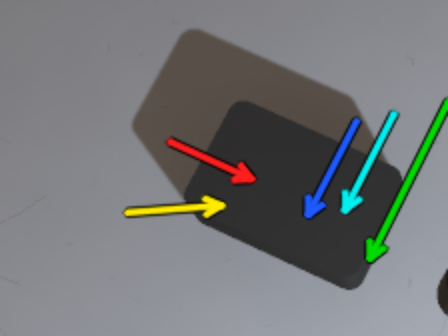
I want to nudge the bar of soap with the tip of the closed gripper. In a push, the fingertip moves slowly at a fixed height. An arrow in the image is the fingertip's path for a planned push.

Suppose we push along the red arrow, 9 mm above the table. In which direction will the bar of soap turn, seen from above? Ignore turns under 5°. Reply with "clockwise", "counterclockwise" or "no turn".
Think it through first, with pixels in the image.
The push goes from (170, 141) to (251, 179).
In the image, it goes mostly right.
The center of mass is at (296, 195).
The push's line passes through the center of mass.
Pushing right, through the center of mass, slides it with almost no turn.
Answer: no turn
